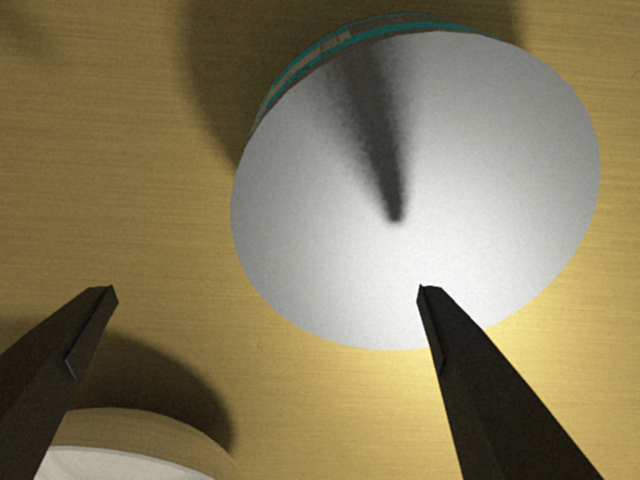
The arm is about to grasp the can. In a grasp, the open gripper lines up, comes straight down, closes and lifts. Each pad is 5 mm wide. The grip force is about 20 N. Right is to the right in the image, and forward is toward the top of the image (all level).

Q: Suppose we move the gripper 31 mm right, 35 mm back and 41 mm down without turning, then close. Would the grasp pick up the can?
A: No
